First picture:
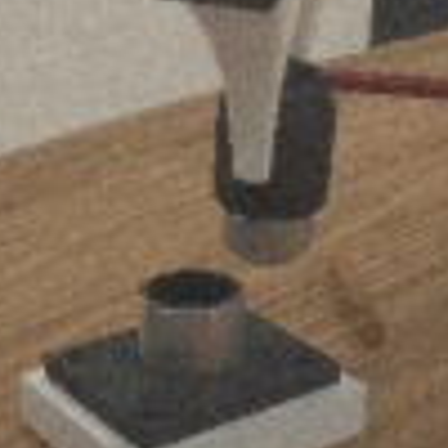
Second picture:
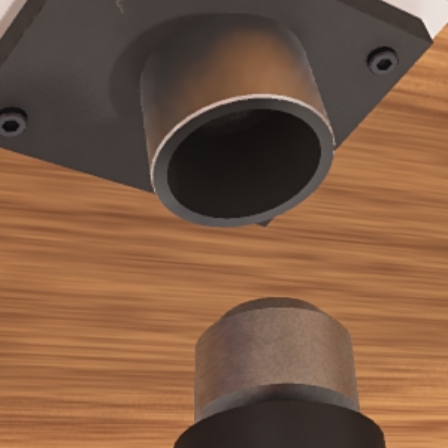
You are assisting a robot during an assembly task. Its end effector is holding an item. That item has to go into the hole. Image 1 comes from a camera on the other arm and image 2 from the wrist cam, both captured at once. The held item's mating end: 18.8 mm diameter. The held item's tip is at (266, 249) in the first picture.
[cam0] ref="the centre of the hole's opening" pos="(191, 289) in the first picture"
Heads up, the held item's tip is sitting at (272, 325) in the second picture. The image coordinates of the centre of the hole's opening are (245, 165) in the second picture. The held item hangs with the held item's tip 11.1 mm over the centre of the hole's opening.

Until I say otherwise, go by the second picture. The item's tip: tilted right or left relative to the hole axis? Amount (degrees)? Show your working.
Tip at (272, 325)
10 mm back along its center line: (276, 411)
If it were straight, that would be at (290, 406)
The difference has a component of 14.6 px left
At about 8.9 px/mm, that's 14.6 / 8.9 = 1.6 mm
Its back end leans asin(1.6 / 10) = 9° that way, so its tip points right
Answer: 9° right
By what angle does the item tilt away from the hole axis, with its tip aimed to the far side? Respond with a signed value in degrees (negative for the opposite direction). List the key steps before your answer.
Tip at (272, 325)
10 mm back along its center line: (276, 411)
If it were straight, that would be at (290, 406)
The difference has a component of 2.8 px to the far side
At about 4.64 px/mm, that's 2.8 / 4.64 = 0.6 mm
Its back end leans asin(0.6 / 10) = 3° that way, so its tip points to the near side
Answer: -3
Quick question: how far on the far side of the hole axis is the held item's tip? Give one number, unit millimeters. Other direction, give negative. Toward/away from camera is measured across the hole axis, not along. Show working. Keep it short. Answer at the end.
The second picture: tip at (272, 325), hole at (245, 165)
The first picture: tip at (266, 249), hole at (191, 289)
Let g be the gap along the axis, d the offset away from the second picture's camera, and s the offset to the right in the second picture
s ≈ -1.1 mm
In the second picture it looks 18.9 mm out along the axis: 0.77 g + 0.64 d = 18.9
In the first picture it looks 15.7 mm across the axis (right is positive): 0.98 d + 0.21 s = 15.7
Solving: g = 11.0 mm, d = 16.3 mm
Answer: 16.3
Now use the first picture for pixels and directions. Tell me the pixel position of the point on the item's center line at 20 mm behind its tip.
(272, 166)
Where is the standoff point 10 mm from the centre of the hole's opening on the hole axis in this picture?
(191, 246)
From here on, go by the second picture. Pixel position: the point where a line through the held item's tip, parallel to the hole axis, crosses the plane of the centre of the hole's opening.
(254, 248)
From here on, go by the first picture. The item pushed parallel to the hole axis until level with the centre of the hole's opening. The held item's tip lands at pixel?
(264, 297)
